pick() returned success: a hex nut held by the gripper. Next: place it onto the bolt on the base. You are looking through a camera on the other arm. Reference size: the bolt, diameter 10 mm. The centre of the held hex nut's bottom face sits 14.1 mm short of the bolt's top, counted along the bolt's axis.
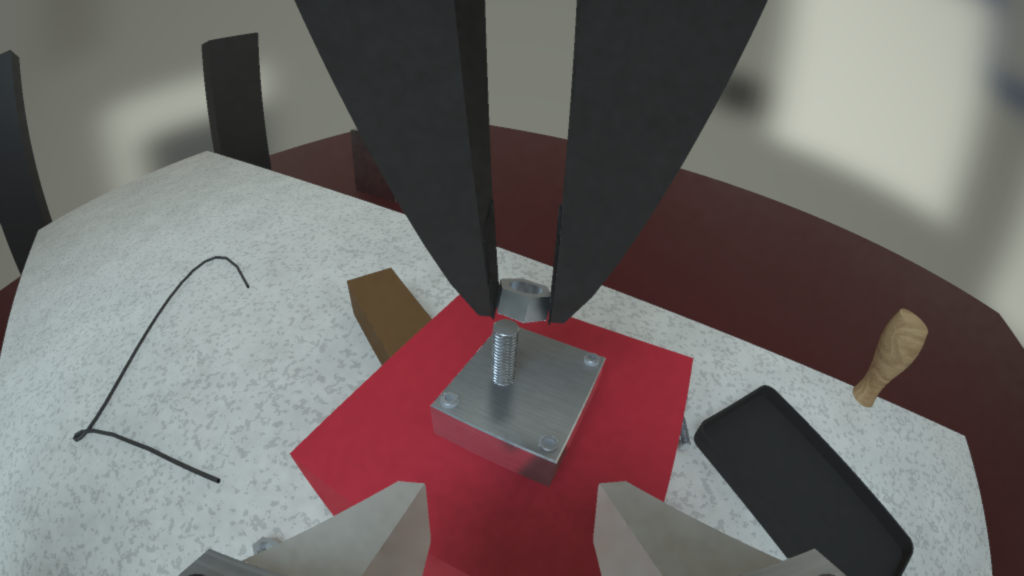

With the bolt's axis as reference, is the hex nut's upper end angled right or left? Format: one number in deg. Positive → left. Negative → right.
-7
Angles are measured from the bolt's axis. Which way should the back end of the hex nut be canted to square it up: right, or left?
It should be canted left.
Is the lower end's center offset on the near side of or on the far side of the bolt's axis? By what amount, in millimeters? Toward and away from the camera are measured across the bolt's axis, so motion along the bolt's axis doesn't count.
near side, 8.3 mm
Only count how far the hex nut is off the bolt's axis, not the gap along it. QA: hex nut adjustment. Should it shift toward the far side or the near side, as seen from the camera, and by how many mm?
Far side, 8.3 mm
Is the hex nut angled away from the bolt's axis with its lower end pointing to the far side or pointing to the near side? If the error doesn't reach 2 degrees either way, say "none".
near side
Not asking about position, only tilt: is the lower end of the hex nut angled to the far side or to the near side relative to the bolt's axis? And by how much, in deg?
near side, 16 degrees
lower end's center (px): (520, 311)
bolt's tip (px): (506, 326)
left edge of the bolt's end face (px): (493, 325)
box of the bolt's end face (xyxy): [493, 318, 519, 335]
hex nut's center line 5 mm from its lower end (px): (523, 297)
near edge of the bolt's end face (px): (505, 335)
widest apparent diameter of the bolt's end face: 26 px
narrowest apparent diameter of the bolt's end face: 17 px
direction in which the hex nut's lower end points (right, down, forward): [-0.20, 0.93, 0.32]
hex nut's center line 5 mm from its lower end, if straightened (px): (521, 299)
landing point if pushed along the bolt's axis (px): (517, 343)
